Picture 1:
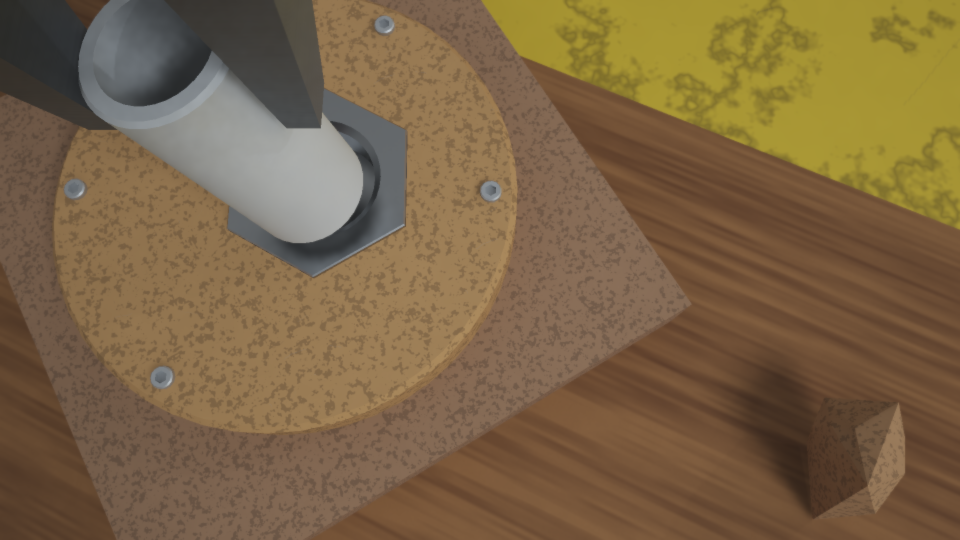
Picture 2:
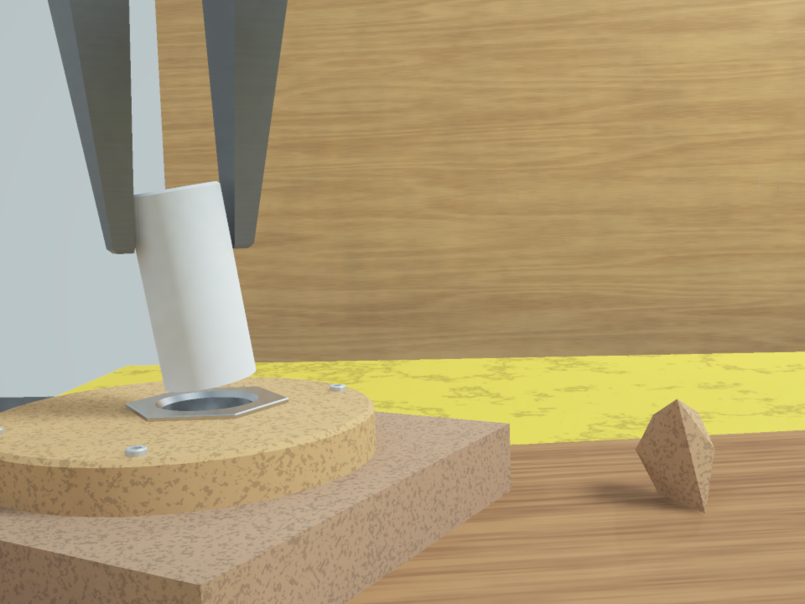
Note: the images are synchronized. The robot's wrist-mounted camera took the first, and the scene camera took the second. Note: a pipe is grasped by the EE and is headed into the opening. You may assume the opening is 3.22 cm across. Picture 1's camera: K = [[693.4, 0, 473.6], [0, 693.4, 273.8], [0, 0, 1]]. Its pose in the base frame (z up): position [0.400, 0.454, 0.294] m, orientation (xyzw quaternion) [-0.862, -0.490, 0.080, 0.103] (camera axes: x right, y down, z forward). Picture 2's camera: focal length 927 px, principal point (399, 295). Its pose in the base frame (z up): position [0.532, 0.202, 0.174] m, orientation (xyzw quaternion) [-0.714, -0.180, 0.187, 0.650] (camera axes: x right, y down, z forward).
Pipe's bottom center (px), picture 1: (307, 187)
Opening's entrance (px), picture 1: (317, 178)
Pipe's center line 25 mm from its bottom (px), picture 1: (263, 147)
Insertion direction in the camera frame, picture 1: [0.04, 0.26, 0.97]
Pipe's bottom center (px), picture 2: (210, 378)
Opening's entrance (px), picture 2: (207, 400)
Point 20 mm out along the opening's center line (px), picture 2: (204, 344)
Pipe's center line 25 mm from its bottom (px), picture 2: (196, 309)
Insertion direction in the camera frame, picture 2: [0.03, 1.00, 0.08]
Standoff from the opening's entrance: 8.7 mm
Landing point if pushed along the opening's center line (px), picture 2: (211, 403)
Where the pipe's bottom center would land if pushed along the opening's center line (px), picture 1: (315, 198)

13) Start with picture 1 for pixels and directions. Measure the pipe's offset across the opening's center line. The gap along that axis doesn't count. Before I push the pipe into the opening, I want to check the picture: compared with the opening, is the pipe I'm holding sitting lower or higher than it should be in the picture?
lower

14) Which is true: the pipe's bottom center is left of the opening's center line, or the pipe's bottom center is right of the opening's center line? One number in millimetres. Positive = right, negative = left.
-0.3

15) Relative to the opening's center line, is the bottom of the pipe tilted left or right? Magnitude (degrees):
8.4 deg right

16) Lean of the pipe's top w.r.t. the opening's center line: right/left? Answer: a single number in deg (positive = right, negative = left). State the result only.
-8.4

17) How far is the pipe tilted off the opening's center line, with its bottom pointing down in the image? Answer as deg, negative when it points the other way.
0.4
